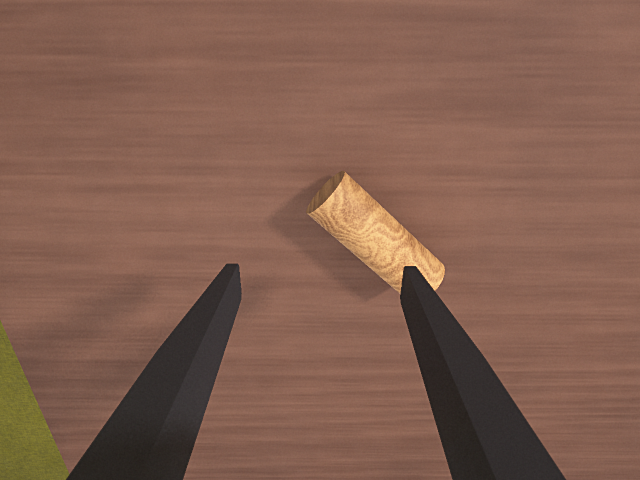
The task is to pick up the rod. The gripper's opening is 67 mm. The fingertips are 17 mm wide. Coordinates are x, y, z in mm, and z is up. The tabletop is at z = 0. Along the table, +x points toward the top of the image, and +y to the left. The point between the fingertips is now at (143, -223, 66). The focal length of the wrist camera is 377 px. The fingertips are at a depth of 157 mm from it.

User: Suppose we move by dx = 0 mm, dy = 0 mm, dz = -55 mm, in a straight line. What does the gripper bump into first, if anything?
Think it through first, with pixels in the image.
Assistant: Path of the gripper's tip: (321, 281) to (321, 227)
Height above the table: 66 mm to 11 mm
After 37 mm, a finger hits the rod at (386, 255).
Answer: The rod

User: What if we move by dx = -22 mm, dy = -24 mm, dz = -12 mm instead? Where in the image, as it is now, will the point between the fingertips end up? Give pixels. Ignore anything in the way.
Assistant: (372, 309)

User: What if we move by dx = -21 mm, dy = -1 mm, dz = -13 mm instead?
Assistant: (322, 304)

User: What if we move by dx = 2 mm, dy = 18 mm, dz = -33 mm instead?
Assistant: (284, 242)

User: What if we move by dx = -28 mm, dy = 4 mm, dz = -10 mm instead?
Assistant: (313, 322)
